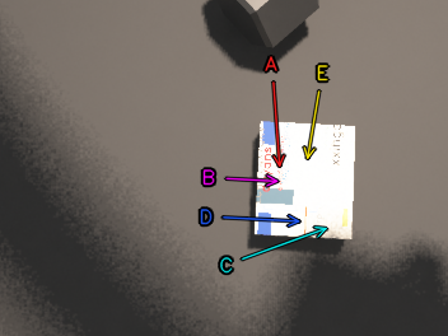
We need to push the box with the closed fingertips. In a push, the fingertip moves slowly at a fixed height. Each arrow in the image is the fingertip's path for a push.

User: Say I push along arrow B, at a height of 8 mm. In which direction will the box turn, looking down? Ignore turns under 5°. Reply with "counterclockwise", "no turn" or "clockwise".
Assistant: no turn
